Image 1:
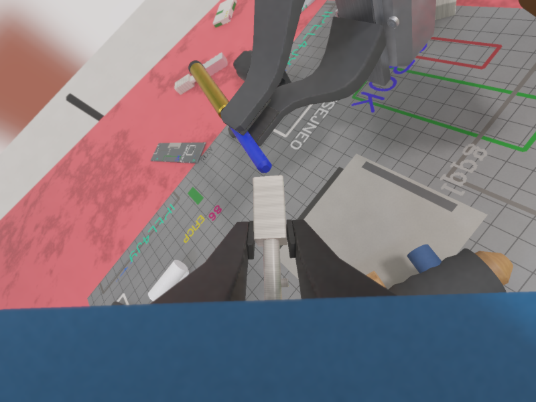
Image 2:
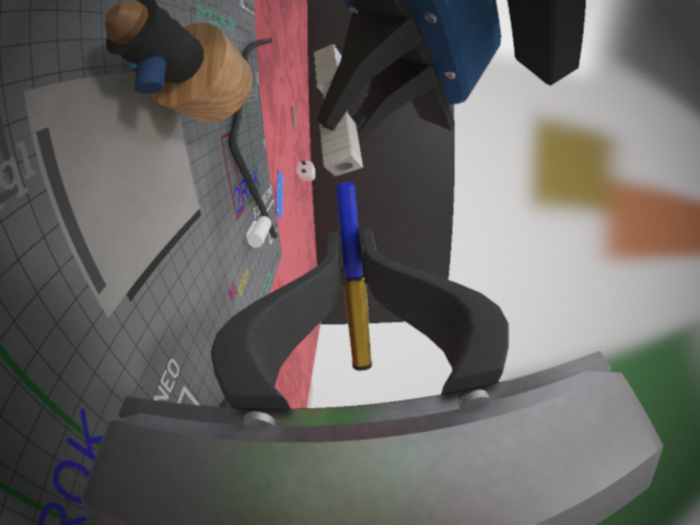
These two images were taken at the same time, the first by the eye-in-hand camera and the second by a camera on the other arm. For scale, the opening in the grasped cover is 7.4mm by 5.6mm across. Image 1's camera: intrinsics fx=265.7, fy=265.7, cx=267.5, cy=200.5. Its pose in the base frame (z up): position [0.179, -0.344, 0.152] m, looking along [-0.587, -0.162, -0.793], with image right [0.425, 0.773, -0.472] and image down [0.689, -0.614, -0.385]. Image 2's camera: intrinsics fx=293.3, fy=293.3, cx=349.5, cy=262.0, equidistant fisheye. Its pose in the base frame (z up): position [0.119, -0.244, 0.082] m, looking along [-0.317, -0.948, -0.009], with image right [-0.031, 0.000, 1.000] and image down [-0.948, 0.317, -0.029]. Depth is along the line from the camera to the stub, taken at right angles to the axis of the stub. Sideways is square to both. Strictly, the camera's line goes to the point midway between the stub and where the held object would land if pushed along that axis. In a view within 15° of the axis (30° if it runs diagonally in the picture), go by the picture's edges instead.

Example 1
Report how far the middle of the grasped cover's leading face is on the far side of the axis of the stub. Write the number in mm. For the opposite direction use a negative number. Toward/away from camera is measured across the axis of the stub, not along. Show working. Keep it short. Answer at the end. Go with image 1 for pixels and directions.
Image 1: leading end at [269, 183], stub at [266, 169]
Image 2: leading end at [343, 166], stub at [344, 182]
Let g be the gap along the axis, d the offset away from image 1's camera, and s the offset to the right in image 1
s ≈ -1.9 mm
In image 1 it looks 4.7 mm out along the axis: 0.78 g + 0.62 d + 0.01 s = 4.7
In image 2 it looks 0.1 mm across the axis (right is positive): -0.99 d - 0.15 s = 0.1
Solving: g = 5.9 mm, d = 0.2 mm
Answer: +0.2
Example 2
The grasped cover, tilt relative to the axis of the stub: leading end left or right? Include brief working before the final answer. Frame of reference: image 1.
Leading end at [269, 183]
30 mm back along its center line: [272, 270]
If it were straight, that would be at [316, 252]
The difference has a component of 47.8 px left
At about 3.3 px/mm, that's 47.8 / 3.3 = 14.5 mm
Its back end leans asin(14.5 / 30) = 29° that way, so its leading end points right
Answer: right
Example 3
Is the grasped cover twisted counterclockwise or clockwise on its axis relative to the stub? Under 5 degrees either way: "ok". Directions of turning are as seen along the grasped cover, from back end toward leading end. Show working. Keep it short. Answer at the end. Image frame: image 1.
Across its leading end, its midline runs from [255, 184] to [283, 182]
Matched to the stub, that would run from [256, 186] to [282, 180]
So it's rolled about 22° clockwise
Answer: clockwise
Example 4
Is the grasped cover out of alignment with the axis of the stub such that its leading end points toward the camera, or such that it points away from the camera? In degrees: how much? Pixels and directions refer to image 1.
toward, 7 degrees
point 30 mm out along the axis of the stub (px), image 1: [310, 233]
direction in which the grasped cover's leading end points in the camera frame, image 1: [-0.03, -0.93, 0.35]
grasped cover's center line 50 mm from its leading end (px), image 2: [331, 76]
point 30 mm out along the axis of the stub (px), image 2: [336, 102]
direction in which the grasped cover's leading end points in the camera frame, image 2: [0.12, 0.97, -0.19]
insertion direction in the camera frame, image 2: [0.09, 0.94, 0.32]
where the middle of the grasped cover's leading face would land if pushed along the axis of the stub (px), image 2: [345, 182]
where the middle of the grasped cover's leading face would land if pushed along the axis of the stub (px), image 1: [262, 172]
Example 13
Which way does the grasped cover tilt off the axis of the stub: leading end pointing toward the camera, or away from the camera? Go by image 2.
toward
